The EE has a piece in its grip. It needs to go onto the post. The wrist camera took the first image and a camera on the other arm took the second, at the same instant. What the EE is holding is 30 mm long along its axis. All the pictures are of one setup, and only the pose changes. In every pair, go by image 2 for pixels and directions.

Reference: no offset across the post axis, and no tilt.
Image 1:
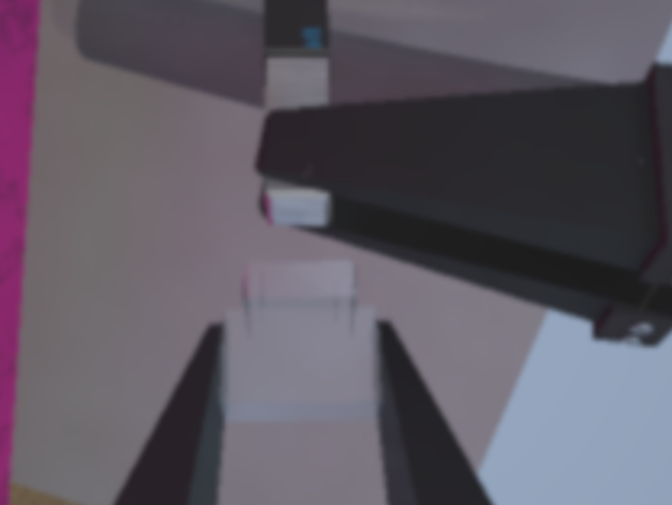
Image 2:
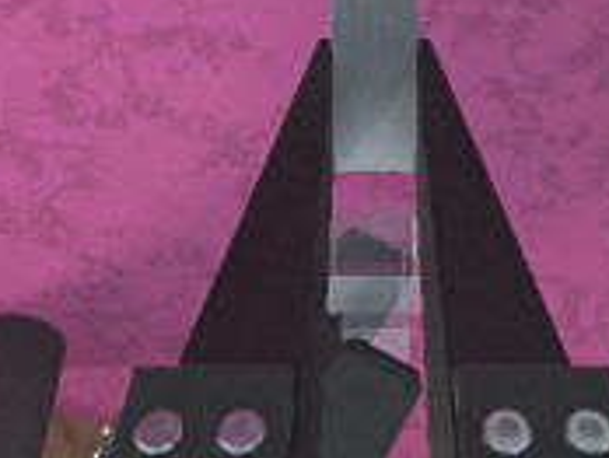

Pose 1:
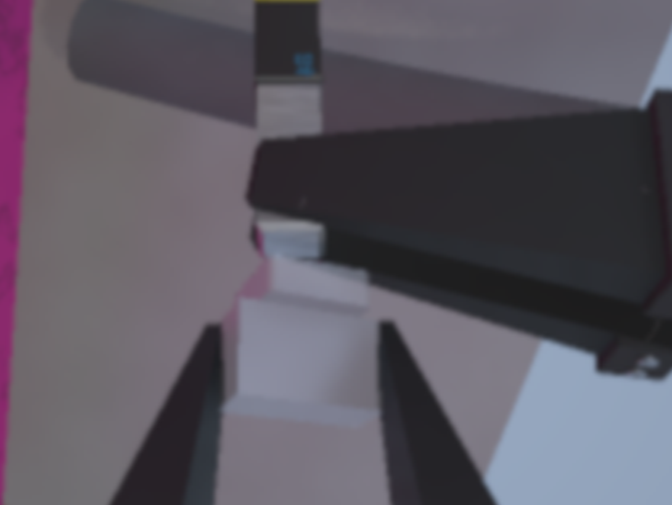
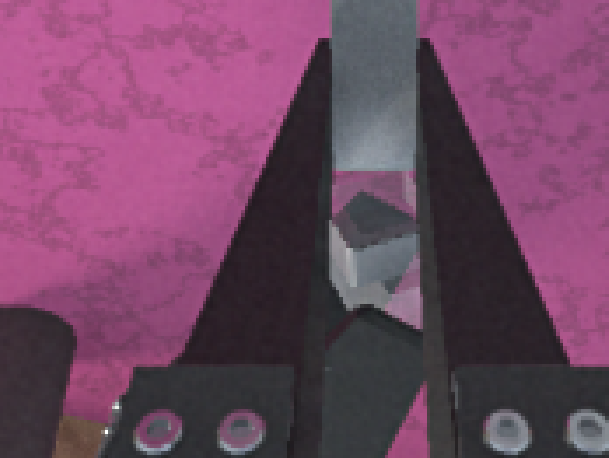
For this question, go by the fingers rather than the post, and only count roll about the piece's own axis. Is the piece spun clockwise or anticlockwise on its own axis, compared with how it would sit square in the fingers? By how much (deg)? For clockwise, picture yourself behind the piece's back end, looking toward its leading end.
Clockwise, 23°
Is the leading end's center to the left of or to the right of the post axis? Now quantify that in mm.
Right, 2.1 mm
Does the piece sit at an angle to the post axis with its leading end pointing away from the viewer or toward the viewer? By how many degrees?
Toward, 1°
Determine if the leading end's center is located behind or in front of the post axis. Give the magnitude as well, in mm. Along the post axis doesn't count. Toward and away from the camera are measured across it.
In front, 1.8 mm
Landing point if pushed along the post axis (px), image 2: (384, 158)
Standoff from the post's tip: 9.7 mm

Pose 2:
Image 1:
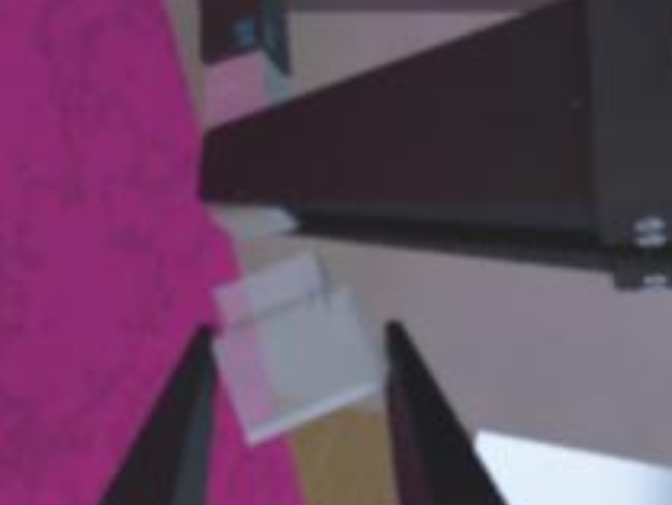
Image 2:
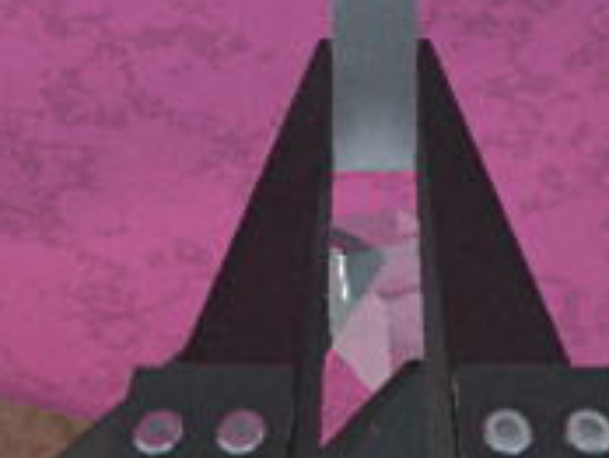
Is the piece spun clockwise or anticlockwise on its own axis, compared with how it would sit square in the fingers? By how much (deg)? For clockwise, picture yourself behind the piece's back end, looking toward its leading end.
0°
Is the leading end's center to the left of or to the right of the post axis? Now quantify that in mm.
Right, 0.4 mm
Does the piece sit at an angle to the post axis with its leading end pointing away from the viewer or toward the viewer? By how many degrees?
Away, 18°
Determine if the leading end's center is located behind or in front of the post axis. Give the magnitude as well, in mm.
In front, 1.8 mm
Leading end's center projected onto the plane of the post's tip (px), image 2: (376, 158)
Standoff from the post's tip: 15.8 mm

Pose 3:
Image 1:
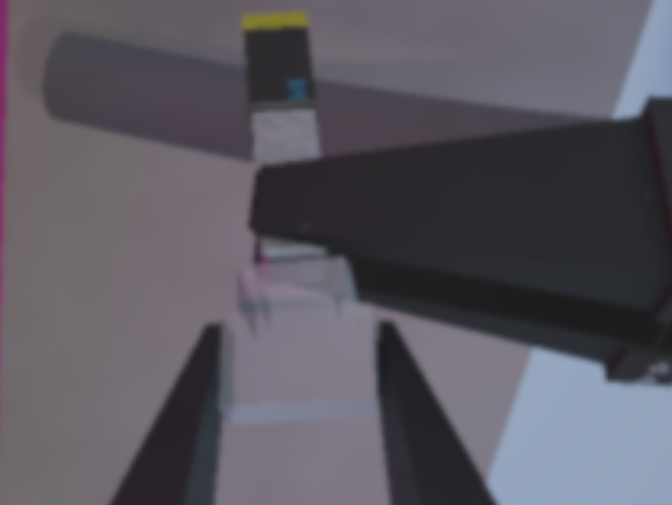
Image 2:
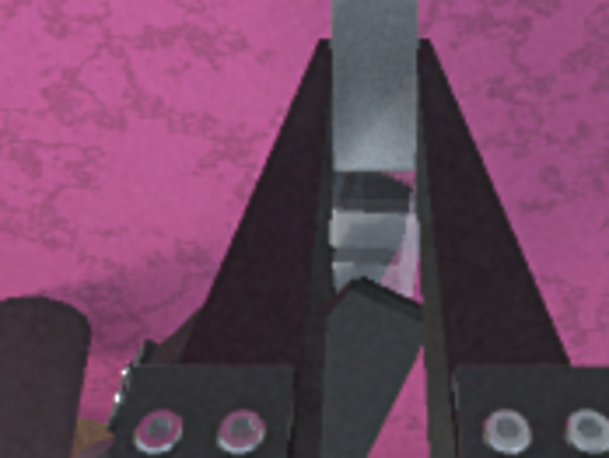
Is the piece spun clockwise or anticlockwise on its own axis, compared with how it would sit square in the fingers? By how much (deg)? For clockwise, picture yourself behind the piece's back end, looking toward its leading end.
Anticlockwise, 9°
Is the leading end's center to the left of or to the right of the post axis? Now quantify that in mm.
Right, 0.4 mm
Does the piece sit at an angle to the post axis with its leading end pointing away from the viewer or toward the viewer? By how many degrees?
Toward, 4°
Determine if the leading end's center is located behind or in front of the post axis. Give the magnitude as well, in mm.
In front, 0.5 mm
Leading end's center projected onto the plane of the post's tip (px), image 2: (376, 155)
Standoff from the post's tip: 4.0 mm
